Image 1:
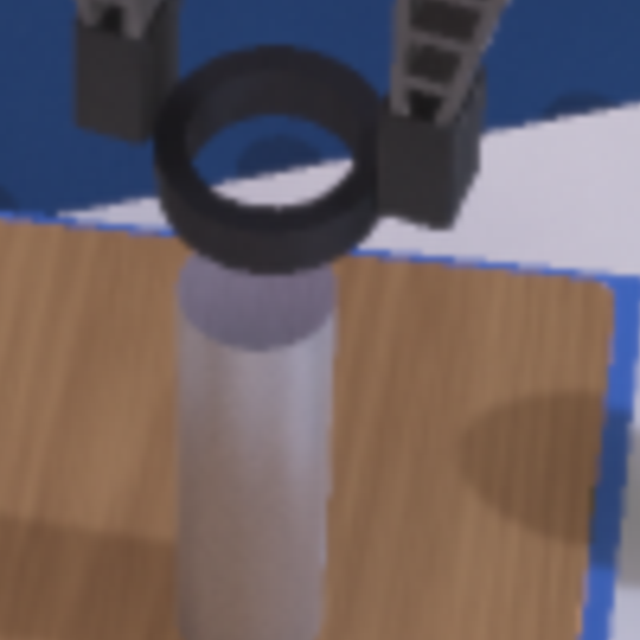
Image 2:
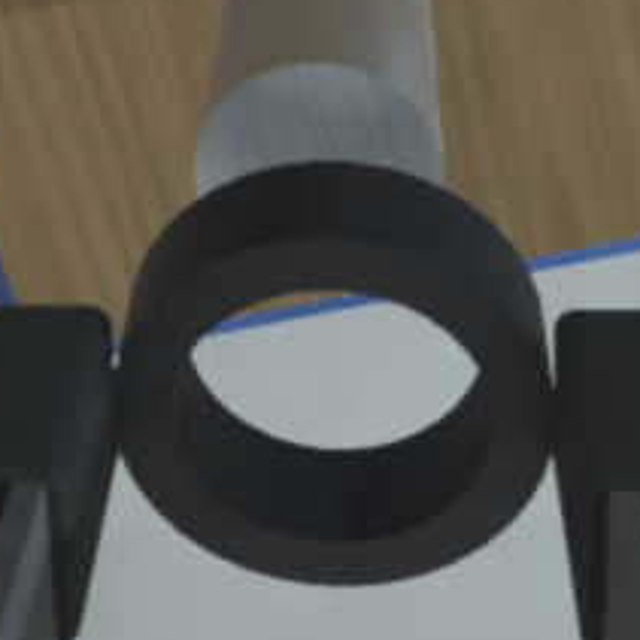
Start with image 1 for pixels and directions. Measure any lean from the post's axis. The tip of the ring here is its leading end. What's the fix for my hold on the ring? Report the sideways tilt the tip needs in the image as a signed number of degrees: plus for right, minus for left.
-1.7°

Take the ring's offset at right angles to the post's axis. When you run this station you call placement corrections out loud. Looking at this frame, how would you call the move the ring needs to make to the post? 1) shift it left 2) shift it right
1

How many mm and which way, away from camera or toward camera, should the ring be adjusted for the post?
0.6 mm away from the camera.

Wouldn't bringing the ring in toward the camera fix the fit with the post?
No

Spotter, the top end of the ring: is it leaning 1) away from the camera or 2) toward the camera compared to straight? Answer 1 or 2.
2

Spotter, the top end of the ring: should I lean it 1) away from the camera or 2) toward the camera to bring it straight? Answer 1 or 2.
1
